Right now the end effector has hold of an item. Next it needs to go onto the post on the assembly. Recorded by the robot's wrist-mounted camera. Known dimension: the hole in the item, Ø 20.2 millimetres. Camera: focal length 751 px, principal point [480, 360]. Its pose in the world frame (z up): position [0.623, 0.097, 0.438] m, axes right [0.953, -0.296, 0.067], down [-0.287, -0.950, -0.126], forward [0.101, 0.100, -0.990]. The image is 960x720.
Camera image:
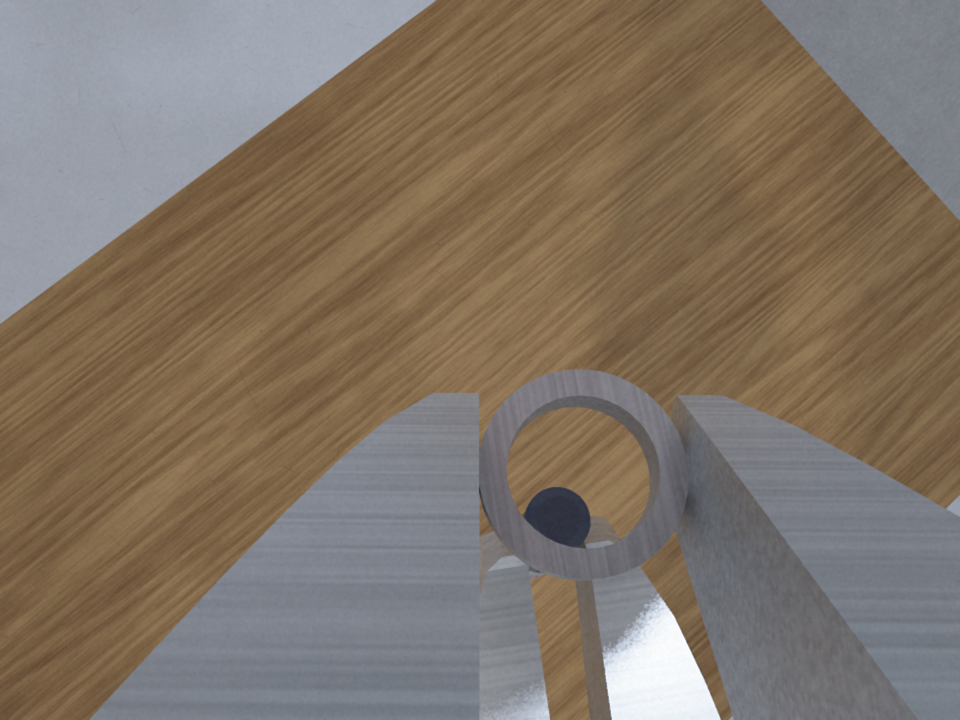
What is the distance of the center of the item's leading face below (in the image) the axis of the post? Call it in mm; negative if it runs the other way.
-4.8

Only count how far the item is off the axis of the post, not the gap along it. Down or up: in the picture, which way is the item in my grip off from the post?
up

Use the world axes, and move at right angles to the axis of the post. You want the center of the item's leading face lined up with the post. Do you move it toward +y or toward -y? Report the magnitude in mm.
-y, 3.9 mm

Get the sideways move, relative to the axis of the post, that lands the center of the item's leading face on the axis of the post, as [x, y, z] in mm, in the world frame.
[-3.3, -3.9, 0.8]

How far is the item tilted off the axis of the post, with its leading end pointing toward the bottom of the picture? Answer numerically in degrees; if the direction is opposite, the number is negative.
0.0

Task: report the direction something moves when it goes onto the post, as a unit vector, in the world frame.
[0.00, -0.20, -0.98]

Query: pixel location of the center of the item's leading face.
[577, 477]

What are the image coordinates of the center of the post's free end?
[558, 518]

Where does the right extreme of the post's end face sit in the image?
[581, 518]

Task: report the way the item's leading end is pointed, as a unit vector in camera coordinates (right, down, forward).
[-0.01, 0.31, 0.95]

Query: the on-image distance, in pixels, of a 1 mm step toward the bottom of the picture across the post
7.0

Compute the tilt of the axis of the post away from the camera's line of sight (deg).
8.9°

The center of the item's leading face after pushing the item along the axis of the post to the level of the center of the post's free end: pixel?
[570, 485]

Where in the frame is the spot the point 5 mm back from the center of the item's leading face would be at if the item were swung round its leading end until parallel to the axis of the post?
[582, 471]

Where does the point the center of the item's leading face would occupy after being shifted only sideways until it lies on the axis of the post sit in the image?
[564, 512]
